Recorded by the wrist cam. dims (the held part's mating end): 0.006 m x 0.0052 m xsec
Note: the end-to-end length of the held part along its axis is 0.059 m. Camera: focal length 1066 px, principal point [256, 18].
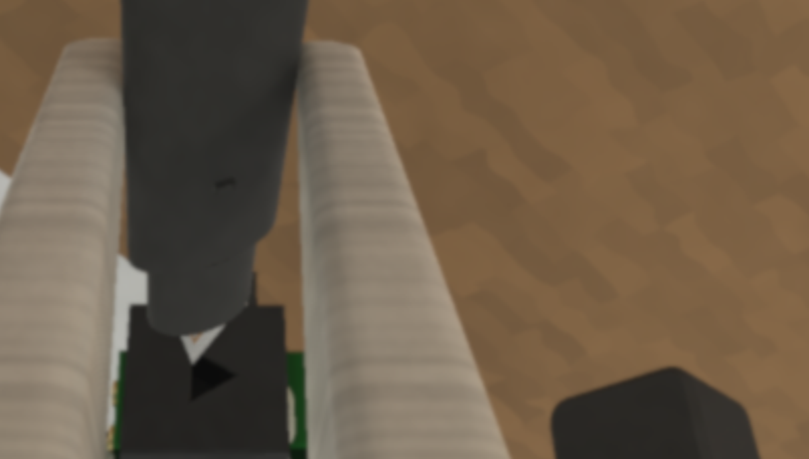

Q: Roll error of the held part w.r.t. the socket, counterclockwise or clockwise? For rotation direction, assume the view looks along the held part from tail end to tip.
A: Counterclockwise
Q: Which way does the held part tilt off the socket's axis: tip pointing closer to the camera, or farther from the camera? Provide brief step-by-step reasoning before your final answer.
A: If it were straight, the held part would be seen about 25° from end-on
It's seen about 27° from end-on
Its tail end leans 27 - 25 = 2° farther from the camera, so its tip points closer to the camera
Answer: Closer
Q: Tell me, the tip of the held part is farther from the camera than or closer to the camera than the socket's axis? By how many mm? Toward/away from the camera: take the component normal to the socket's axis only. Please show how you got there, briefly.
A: Tip at [196, 336], socket at [206, 374]
Gap along the axis ≈ 12.0 mm
Pushed straight in, it lands at [197, 379]
Its miss has a component of 5.7 px closer to the camera
Scale that way ≈ 7.9 px/mm
Offset = 5.7 / 7.9 = 0.7 mm
Answer: 0.7 mm closer
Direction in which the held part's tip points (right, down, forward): [-0.07, 0.69, 0.72]
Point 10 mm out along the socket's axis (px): [206, 338]
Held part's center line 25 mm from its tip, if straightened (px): [196, 223]
